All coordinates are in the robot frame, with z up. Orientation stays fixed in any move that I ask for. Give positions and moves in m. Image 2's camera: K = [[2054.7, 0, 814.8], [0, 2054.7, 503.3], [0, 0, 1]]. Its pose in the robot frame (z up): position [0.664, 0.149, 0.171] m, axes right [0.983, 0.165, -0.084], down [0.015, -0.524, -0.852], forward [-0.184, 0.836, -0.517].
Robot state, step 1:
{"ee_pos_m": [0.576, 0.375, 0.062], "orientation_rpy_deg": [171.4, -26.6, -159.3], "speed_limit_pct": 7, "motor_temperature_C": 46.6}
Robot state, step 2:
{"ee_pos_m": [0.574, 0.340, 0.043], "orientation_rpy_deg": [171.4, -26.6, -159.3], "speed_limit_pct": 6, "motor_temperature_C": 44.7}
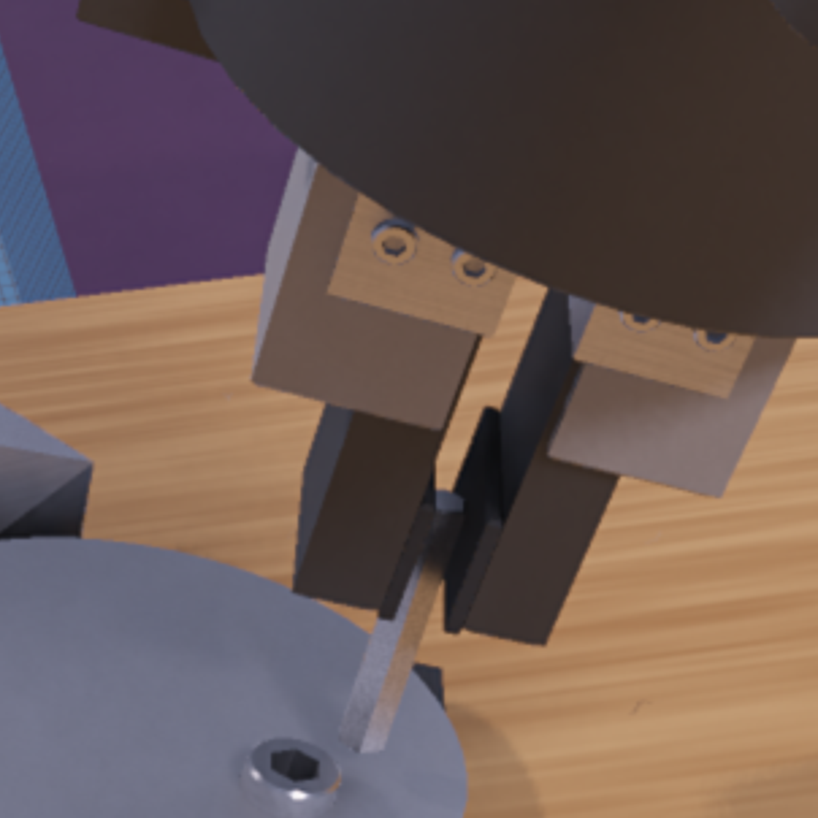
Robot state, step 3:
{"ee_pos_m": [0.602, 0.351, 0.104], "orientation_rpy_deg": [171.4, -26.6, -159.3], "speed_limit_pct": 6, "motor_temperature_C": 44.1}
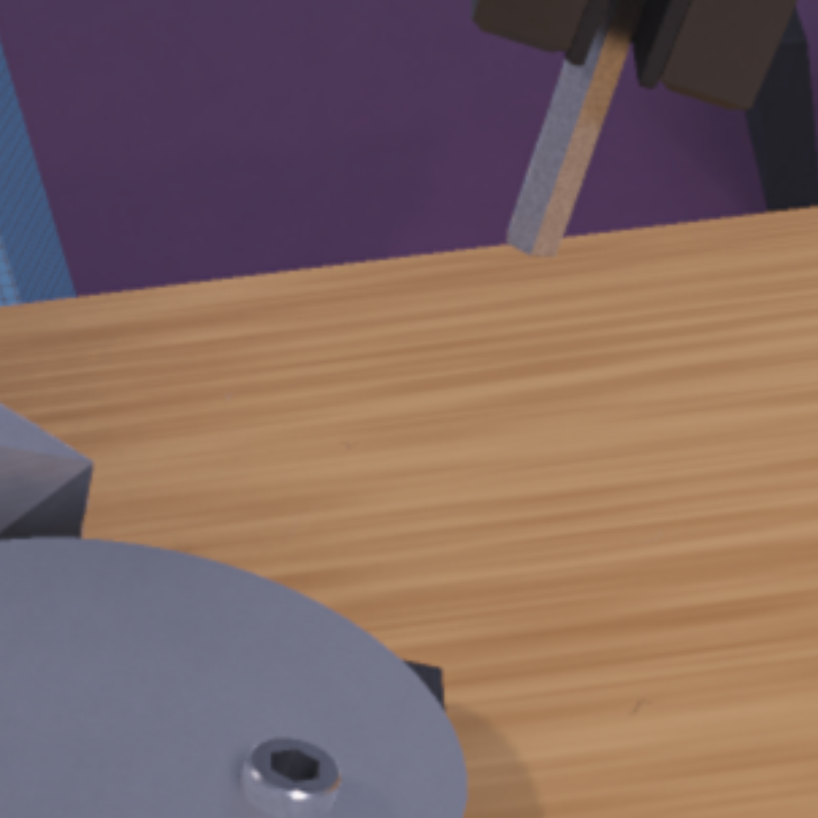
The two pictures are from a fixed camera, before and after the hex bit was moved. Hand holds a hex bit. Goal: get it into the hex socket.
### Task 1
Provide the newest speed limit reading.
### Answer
6%

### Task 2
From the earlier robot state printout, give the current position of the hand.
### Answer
[0.602, 0.351, 0.104]

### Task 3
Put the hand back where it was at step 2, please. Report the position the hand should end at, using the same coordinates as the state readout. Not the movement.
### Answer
[0.574, 0.340, 0.043]

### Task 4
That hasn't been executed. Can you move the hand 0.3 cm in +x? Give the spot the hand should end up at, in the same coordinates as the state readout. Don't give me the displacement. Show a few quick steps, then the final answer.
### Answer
Now at [0.602, 0.351, 0.104]
Move by [0.003, 0.000, 0.000]
x: 0.602 + 0.003 = 0.605
y: 0.351 + 0.000 = 0.351
z: 0.104 + 0.000 = 0.104
Answer: [0.605, 0.351, 0.104]
